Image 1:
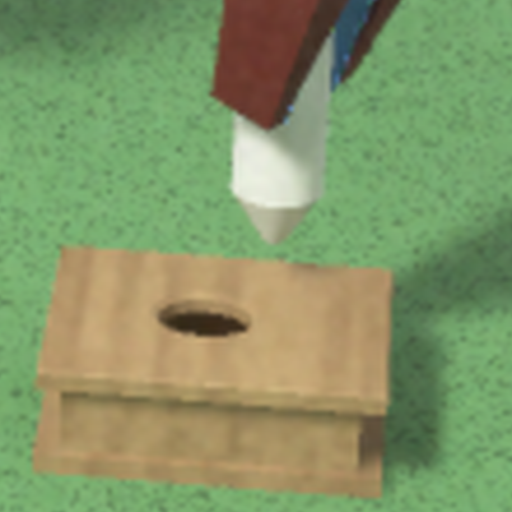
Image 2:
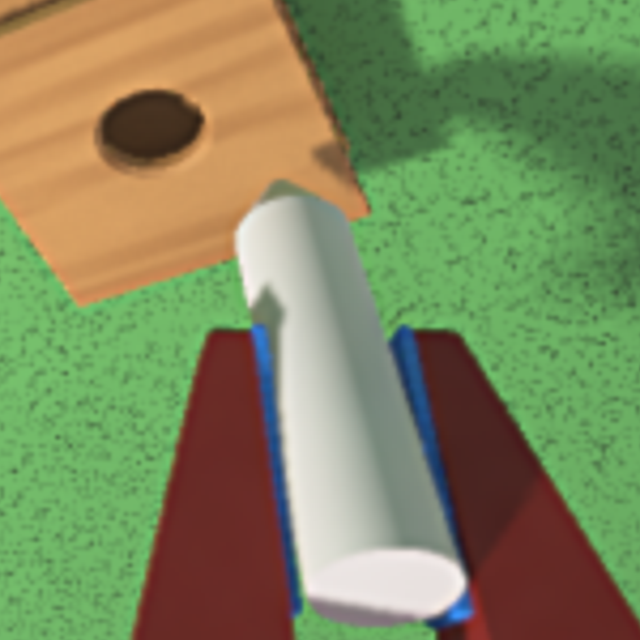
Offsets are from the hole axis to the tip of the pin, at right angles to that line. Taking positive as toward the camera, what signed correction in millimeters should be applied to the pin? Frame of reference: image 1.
+12 mm
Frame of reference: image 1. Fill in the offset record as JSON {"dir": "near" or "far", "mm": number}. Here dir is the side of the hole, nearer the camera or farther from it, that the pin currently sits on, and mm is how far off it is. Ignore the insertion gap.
{"dir": "far", "mm": 12}
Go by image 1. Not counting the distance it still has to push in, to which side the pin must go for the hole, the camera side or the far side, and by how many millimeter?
To the camera side, 12 mm.
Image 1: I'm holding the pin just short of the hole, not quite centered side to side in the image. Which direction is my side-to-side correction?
Leftward.
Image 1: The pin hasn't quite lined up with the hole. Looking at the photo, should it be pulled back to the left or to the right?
It should be pulled back to the left.
